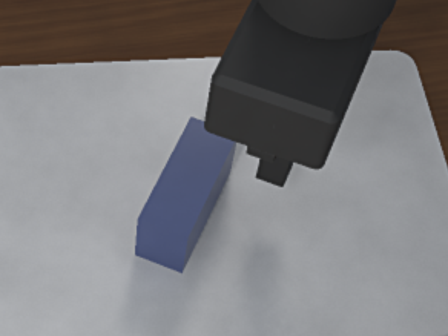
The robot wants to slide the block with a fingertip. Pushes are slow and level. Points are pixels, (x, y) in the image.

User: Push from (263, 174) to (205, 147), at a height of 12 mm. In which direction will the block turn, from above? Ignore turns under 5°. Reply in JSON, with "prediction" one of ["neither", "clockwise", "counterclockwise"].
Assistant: {"prediction": "counterclockwise"}
